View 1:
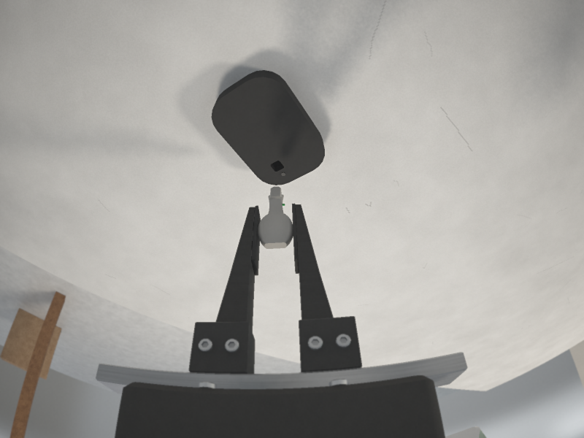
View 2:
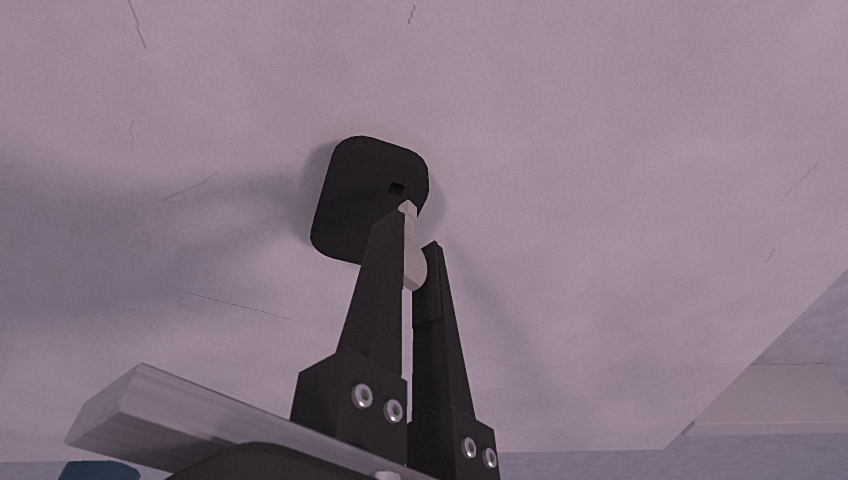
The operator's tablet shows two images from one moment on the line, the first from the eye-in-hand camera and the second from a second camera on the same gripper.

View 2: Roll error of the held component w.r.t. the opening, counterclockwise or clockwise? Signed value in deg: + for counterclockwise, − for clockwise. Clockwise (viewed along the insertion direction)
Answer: -29
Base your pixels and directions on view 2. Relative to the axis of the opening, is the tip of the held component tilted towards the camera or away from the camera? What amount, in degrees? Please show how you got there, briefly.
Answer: If it were straight, the held component would be seen about 39° from end-on
It's seen about 39° from end-on
Its rear end leans 39 - 39 = 0°
=> 0°
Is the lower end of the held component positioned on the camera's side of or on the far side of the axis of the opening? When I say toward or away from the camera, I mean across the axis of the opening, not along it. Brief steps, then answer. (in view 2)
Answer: View 2: tip at (407,204), opening at (396,189)
View 1: tip at (276,189), opening at (277,166)
Let g be the gap along the axis, d the offset away from view 2's camera, and s the offset to the right in view 2
s ≈ 4.0 mm
In view 2 it looks 4.7 mm out along the axis: 0.61 g + 0.79 d - 0.02 s = 4.7
In view 1 it looks 10.4 mm out along the axis: 0.57 g - 0.5 d + 0.65 s = 10.4
Solving: g = 11.3 mm, d = -2.7 mm
=> camera's side
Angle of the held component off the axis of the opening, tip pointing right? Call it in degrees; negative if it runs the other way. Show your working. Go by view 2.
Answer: Tip at (407,204)
30 mm back along its center line: (406,270)
If it were straight, that would be at (407,270)
The difference has a component of 0.1 px left
At about 3.51 px/mm, that's 0.1 / 3.51 = 0.0 mm
Its rear end leans asin(0.0 / 30) = 0° that way
=> 0
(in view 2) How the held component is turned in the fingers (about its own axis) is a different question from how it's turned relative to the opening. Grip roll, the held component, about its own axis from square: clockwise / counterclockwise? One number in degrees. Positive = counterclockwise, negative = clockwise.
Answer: 0
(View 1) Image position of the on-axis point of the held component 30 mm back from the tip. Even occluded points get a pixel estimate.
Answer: (275,237)
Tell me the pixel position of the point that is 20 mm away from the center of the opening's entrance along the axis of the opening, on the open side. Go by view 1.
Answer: (276,192)
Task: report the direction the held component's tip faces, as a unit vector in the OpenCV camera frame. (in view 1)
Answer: [-0.03, -0.70, 0.72]
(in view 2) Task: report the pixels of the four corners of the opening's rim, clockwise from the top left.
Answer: (391,181), (405,185), (401,196), (387,192)
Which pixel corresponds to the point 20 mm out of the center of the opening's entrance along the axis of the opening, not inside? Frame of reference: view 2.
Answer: (394,227)
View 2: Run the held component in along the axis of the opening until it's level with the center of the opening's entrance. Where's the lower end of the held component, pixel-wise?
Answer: (407,183)
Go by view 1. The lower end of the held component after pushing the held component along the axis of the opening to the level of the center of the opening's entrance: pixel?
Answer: (276,174)
